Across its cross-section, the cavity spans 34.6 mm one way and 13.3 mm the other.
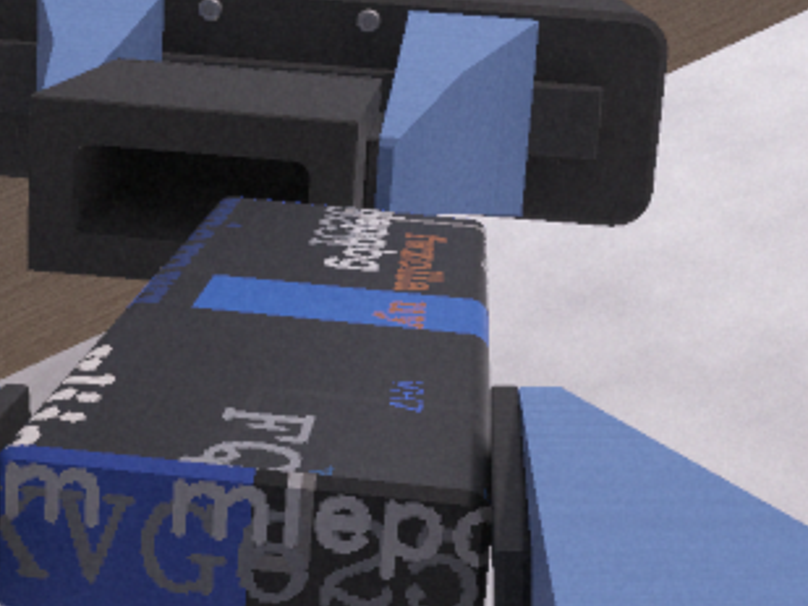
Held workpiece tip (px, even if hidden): x=348, y=254
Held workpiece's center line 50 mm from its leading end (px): x=294, y=401
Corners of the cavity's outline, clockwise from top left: x=72, y=143, x=310, y=162, x=305, y=252, x=70, y=232
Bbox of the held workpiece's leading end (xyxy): [219, 200, 481, 308]
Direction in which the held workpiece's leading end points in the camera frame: [0.06, -0.18, 0.98]
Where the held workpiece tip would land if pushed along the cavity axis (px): x=365, y=208
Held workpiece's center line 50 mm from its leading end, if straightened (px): x=294, y=401
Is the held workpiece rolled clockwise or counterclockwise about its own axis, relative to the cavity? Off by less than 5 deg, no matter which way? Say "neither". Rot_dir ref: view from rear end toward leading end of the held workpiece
neither
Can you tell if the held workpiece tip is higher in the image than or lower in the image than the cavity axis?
Lower
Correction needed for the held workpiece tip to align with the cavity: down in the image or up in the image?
Up
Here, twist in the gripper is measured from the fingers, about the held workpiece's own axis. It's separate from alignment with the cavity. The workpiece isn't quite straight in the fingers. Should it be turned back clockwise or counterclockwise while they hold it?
It should be turned back counterclockwise, 6 degrees.
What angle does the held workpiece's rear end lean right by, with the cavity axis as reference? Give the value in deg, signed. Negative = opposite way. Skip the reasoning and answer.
0
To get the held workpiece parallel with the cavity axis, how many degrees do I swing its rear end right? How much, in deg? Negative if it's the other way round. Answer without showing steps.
0
